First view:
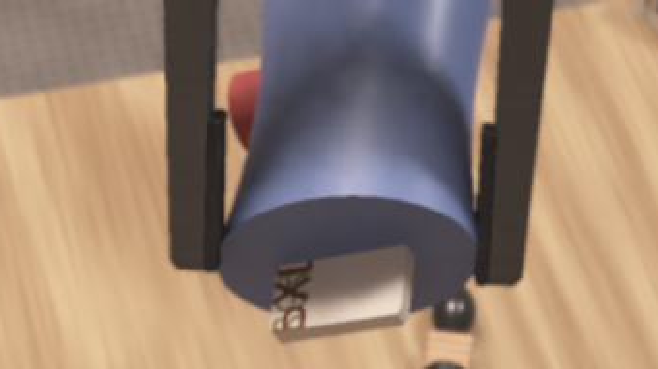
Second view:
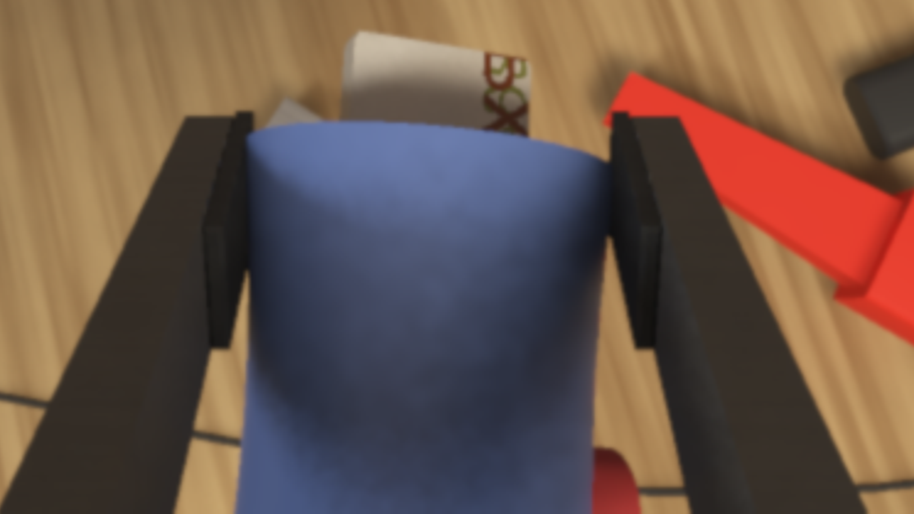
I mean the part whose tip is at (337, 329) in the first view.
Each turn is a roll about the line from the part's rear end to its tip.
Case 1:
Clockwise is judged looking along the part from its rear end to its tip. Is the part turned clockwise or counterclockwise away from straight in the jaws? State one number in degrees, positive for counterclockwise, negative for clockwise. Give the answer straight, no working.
-23
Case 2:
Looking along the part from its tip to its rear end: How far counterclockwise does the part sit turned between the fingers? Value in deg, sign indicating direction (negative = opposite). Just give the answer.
23
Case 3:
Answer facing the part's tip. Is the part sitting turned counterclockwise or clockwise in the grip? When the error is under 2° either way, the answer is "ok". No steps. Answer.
Counterclockwise
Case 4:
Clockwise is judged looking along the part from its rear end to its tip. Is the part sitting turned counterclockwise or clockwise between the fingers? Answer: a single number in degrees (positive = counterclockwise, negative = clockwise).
-23
